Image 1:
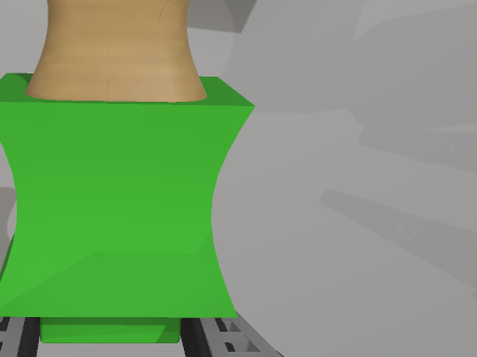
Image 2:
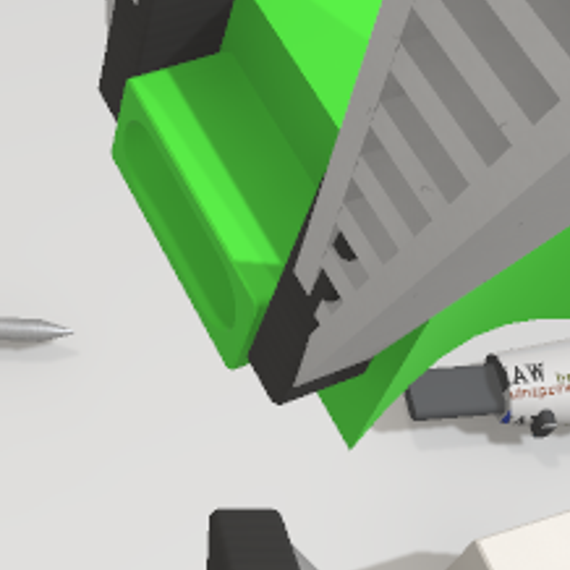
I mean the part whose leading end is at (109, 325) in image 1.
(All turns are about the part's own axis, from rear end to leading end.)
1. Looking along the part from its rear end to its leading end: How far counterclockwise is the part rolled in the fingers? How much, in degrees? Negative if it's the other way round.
0
